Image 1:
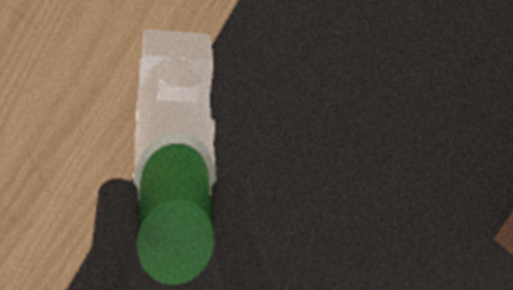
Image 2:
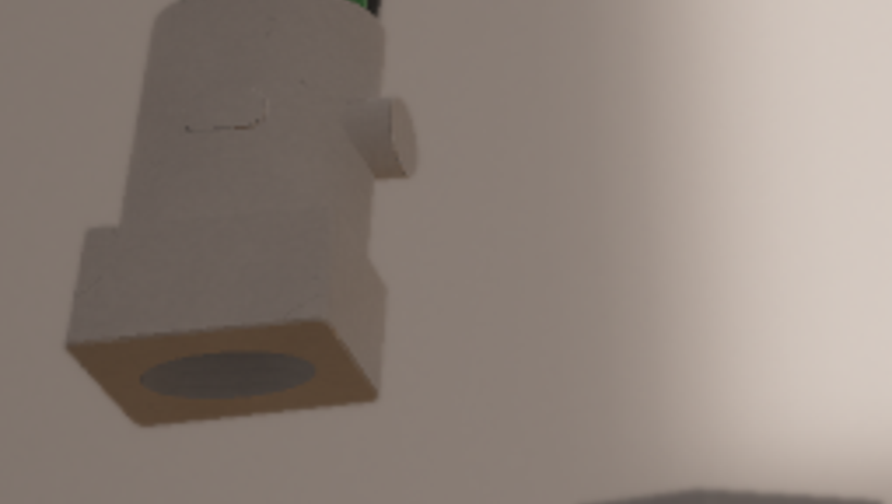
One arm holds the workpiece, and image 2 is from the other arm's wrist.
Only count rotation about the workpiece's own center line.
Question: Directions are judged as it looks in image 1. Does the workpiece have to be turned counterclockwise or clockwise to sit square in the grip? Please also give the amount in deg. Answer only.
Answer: counterclockwise, 6°
